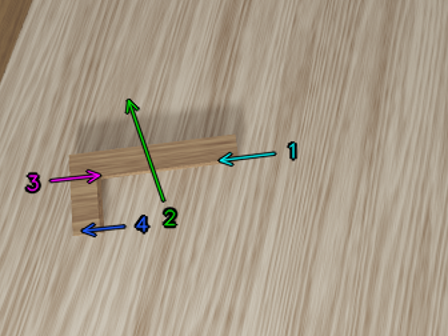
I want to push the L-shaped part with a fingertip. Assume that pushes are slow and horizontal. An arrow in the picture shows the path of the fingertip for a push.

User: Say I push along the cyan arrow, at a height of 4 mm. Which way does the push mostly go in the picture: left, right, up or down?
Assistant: left

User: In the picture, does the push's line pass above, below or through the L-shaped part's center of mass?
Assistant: Through it

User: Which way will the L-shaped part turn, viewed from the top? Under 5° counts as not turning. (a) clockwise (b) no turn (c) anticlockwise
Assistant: b
